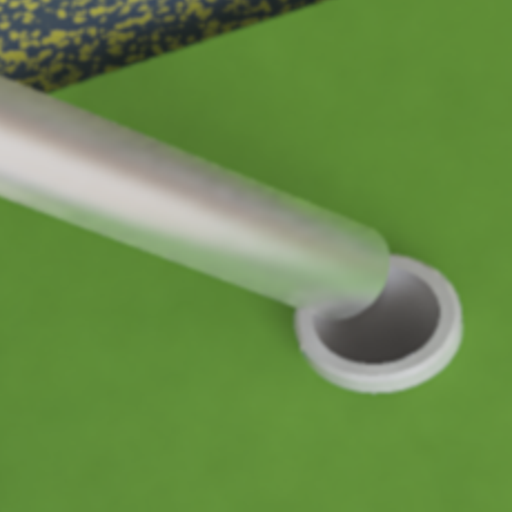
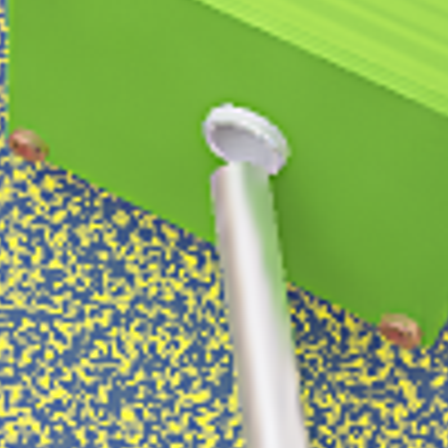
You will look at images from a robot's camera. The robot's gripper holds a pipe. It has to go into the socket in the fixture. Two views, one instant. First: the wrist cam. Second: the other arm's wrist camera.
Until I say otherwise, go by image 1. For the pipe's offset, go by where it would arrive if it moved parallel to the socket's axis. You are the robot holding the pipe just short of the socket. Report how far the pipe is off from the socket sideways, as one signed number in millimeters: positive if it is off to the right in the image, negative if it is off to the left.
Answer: -2 mm
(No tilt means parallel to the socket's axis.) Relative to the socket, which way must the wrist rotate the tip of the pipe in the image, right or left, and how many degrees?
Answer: Left, 33 degrees
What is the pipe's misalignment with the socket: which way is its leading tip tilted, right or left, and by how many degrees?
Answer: Right, 33 degrees
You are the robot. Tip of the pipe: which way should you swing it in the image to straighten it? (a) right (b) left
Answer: b
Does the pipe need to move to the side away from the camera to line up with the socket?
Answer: No
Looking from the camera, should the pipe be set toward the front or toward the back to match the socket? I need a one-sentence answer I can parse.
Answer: It should be set toward the front.
